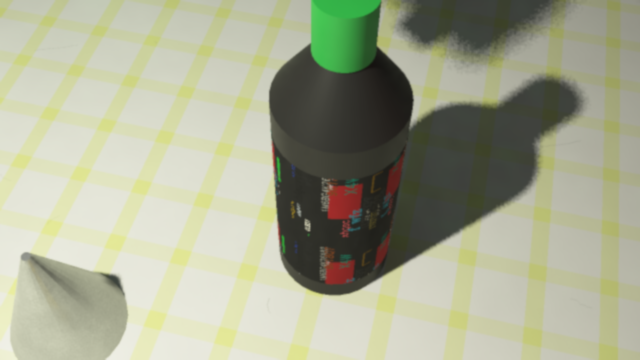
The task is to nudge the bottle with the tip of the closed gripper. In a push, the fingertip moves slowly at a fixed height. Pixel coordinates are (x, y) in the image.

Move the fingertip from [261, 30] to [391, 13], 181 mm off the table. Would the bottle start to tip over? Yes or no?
Yes
